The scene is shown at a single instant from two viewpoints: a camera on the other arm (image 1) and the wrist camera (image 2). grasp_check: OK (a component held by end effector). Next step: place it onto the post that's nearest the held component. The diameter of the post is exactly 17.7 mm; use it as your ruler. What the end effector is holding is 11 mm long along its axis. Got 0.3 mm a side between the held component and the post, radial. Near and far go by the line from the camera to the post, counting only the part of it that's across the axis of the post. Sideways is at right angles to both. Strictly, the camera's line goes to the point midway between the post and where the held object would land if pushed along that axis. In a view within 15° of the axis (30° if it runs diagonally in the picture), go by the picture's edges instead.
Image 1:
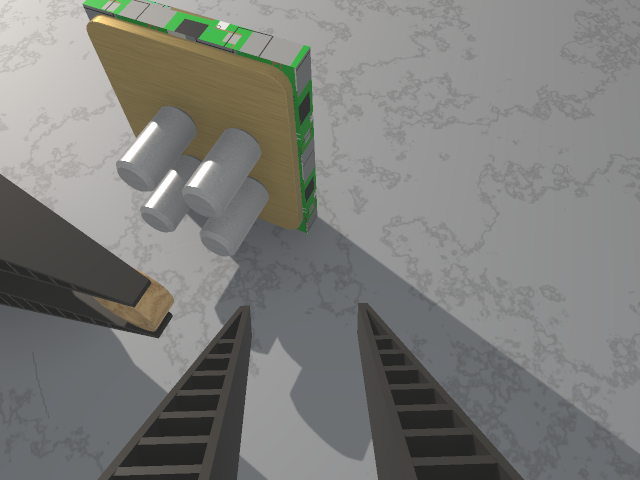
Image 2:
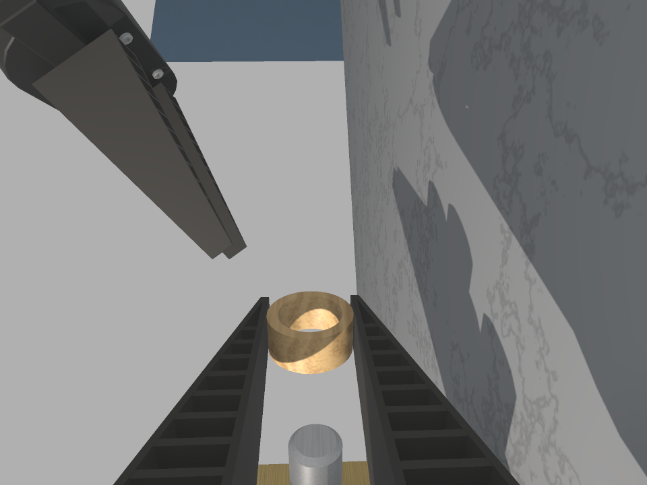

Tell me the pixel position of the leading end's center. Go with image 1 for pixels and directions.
(143, 283)
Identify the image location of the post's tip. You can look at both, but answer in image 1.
(199, 205)
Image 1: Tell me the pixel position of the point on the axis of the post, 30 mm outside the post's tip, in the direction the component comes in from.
(155, 269)
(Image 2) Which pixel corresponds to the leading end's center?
(310, 346)
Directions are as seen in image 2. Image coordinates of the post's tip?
(315, 440)
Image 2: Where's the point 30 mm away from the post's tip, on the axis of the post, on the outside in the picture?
(314, 365)
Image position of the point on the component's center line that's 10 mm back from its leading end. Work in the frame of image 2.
(310, 317)
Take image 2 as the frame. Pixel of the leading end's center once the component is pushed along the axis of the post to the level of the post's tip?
(312, 440)
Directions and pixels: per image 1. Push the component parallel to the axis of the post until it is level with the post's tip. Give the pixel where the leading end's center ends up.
(199, 204)
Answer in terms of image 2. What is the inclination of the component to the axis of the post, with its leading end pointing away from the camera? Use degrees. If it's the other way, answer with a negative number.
0
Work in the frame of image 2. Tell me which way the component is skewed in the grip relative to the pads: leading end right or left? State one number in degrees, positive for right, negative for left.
0
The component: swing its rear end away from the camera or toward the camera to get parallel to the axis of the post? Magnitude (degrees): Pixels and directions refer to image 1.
0°
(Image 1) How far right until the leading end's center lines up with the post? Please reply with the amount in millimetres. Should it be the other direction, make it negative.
0.5
